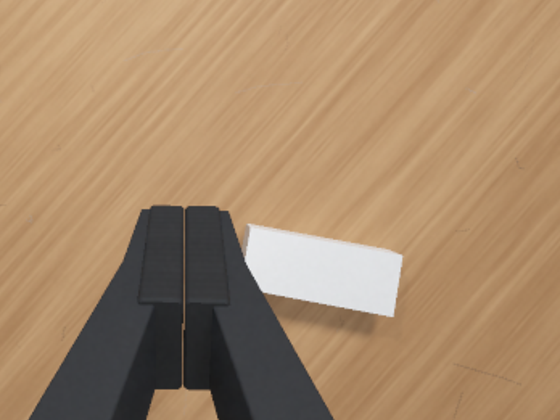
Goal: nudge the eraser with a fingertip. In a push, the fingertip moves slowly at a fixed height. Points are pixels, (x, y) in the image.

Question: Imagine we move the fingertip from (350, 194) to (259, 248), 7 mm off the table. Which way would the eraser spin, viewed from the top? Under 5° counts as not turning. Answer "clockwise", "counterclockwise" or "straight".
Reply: counterclockwise
